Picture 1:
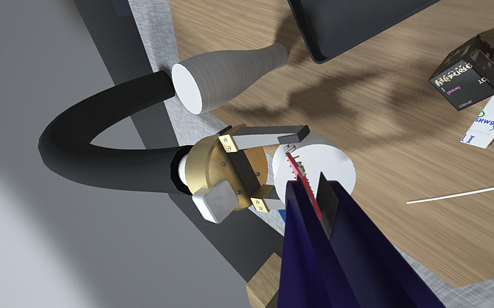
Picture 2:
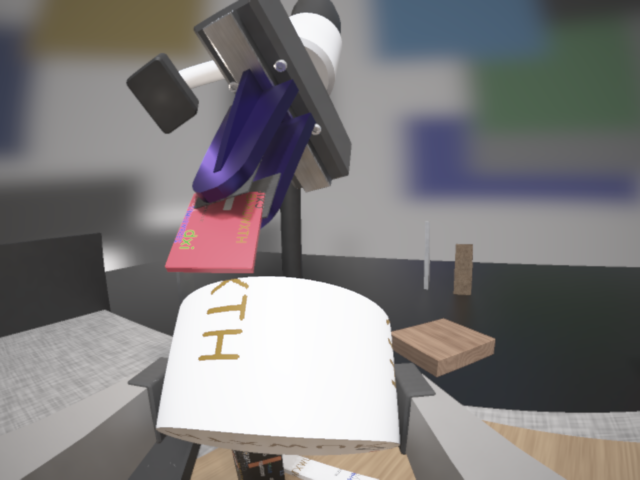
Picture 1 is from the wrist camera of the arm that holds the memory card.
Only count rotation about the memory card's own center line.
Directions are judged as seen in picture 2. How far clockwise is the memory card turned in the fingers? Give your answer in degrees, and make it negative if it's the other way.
25

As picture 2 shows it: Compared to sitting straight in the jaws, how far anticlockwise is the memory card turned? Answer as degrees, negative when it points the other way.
-25
